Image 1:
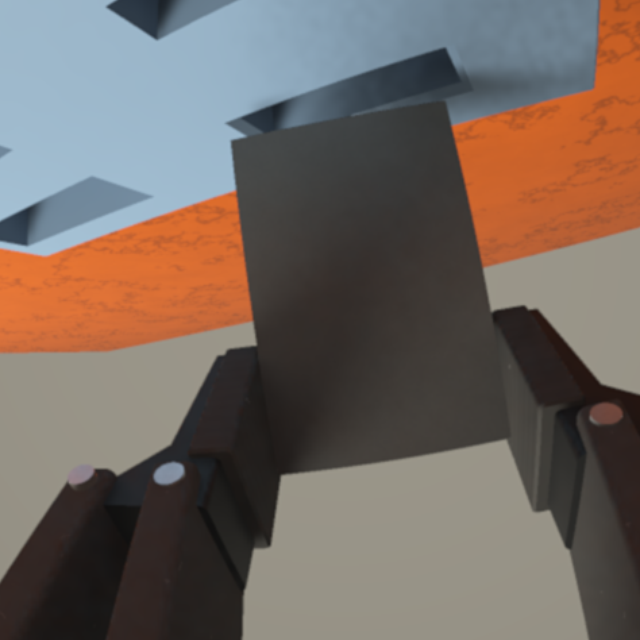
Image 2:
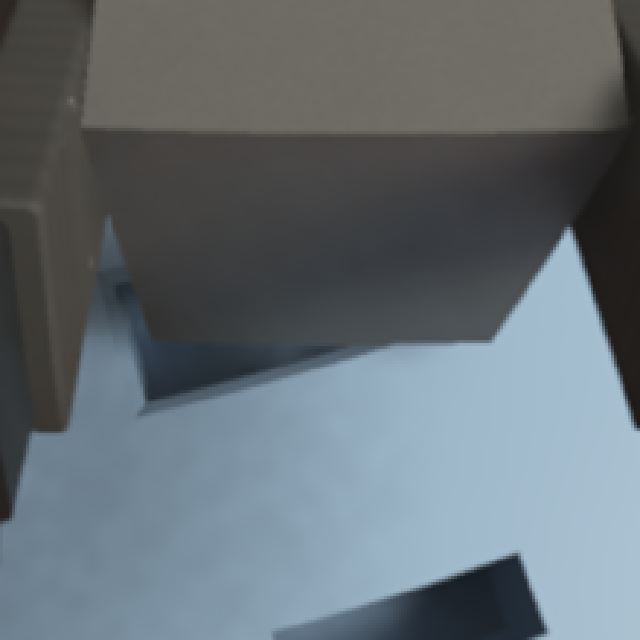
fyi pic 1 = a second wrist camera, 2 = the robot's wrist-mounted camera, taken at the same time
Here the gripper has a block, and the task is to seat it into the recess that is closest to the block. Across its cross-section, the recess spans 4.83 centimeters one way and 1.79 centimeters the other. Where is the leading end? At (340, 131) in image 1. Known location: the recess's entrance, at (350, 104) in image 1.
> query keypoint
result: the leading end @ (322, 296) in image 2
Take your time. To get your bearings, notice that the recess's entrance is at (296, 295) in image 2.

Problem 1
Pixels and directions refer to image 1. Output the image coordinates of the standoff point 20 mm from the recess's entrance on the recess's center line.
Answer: (365, 188)
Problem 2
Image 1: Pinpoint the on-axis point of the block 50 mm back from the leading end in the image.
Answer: (380, 368)
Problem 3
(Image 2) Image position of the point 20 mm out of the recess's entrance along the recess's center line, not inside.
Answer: (302, 256)
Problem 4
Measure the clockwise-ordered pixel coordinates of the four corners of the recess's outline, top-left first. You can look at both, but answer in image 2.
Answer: (112, 281), (437, 191), (480, 302), (144, 400)
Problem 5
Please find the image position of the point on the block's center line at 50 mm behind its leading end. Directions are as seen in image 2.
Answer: (345, 143)
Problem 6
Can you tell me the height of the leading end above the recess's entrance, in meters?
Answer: 0.0069 m
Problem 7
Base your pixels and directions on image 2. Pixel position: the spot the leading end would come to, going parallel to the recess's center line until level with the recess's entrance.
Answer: (319, 308)
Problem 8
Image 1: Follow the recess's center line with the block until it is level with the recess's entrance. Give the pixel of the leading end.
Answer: (335, 102)
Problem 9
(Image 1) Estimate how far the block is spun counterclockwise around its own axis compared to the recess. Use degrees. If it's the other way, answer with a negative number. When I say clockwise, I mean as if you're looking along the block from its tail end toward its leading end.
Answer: -18
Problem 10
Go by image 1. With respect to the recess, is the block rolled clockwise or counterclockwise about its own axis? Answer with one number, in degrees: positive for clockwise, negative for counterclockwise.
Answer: +18
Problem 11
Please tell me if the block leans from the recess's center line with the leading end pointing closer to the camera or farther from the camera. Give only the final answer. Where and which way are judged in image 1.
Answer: closer
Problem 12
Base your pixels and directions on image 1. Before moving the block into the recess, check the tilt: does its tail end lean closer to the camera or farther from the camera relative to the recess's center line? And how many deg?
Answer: farther, 3°
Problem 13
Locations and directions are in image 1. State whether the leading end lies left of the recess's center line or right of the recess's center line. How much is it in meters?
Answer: left, 0.0032 m
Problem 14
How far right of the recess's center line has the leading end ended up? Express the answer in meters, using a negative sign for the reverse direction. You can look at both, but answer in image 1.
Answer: -0.0032
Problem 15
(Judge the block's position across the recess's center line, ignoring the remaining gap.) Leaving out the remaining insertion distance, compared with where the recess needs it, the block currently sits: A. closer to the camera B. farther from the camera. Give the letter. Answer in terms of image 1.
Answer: A
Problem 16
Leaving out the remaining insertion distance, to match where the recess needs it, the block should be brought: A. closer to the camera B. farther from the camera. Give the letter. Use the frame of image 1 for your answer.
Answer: B
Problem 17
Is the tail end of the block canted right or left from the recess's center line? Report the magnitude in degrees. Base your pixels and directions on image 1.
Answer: right, 1°
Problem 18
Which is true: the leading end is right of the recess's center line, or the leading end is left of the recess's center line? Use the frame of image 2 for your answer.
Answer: right
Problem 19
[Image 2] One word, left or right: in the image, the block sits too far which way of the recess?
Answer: right
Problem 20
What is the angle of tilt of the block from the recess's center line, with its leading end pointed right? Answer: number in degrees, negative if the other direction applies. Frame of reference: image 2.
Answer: +1
